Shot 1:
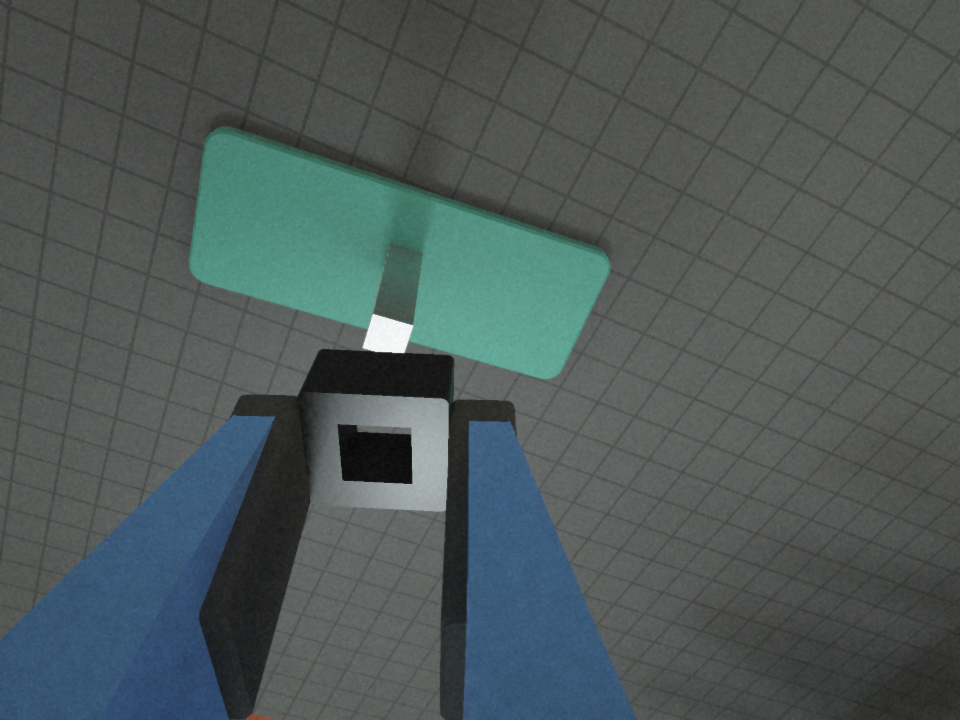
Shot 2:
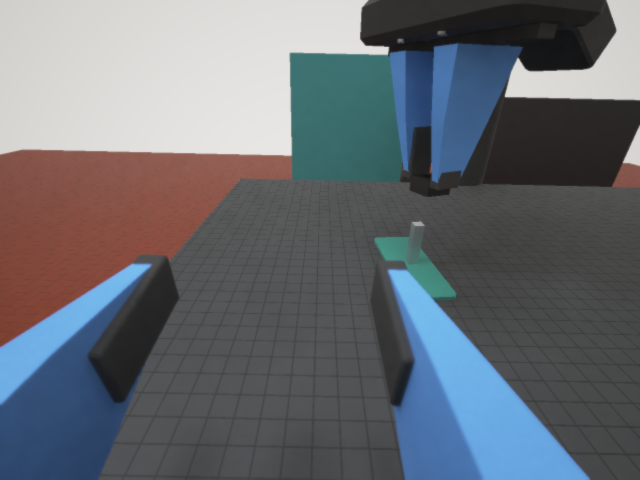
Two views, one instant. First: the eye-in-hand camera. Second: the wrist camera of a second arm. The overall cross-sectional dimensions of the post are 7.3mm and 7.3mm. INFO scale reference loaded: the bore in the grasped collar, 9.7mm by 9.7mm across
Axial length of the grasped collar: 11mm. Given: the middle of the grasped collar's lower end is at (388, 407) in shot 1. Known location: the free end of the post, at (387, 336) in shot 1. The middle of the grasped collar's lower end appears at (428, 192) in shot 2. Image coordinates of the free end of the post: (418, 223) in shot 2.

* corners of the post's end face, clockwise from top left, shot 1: (373, 314), (413, 325), (401, 358), (362, 347)
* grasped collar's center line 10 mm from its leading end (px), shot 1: (377, 449)
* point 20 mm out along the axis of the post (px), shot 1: (375, 401)
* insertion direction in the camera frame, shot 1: [-0.01, -0.53, 0.85]
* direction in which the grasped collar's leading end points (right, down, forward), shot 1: [0.04, -0.52, 0.86]
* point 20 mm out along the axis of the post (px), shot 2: (422, 197)
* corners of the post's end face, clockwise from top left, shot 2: (411, 221), (421, 221), (425, 225), (415, 225)
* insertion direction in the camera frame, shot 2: [-0.02, 0.89, 0.45]
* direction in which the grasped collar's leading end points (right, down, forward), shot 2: [-0.01, 0.92, 0.40]
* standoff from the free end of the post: 24 mm
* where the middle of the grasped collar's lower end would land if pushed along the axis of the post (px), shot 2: (422, 224)
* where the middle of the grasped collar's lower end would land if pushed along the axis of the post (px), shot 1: (401, 326)
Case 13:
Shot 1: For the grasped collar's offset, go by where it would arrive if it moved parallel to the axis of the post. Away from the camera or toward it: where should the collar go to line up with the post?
Away from it
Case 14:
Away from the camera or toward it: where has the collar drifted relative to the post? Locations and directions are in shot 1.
Toward it
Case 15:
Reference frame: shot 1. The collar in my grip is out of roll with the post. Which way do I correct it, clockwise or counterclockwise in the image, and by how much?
Clockwise, by 17°.
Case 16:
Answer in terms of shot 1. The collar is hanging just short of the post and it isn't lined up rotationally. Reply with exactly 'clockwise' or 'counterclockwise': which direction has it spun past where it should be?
counterclockwise
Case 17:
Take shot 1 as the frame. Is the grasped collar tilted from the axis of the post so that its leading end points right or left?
right
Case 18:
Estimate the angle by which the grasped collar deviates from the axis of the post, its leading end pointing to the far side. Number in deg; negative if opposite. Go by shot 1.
0
